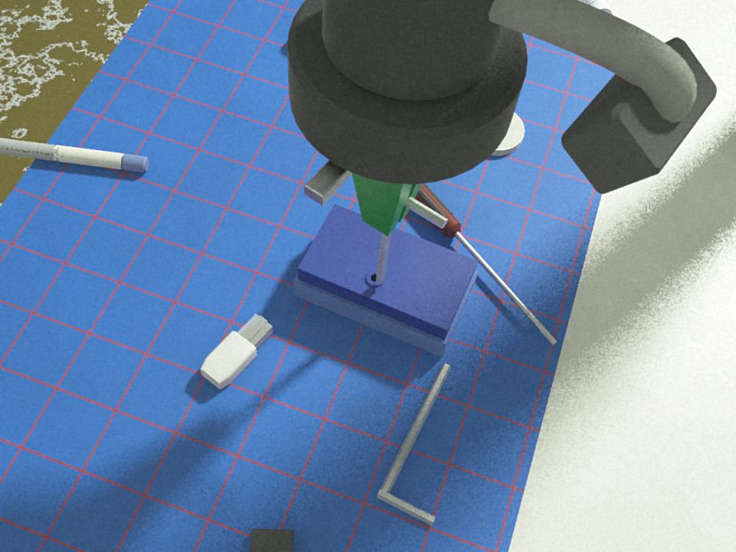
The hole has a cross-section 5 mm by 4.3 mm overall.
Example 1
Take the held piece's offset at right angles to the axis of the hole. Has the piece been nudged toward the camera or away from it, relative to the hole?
Toward it
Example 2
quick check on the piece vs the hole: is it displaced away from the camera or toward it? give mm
toward the camera, 3.1 mm
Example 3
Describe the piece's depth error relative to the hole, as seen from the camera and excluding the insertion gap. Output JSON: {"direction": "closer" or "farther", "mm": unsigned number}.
{"direction": "closer", "mm": 3.1}
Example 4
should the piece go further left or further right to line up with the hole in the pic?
further left
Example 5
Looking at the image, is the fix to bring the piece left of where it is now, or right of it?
The fix is to bring it left.
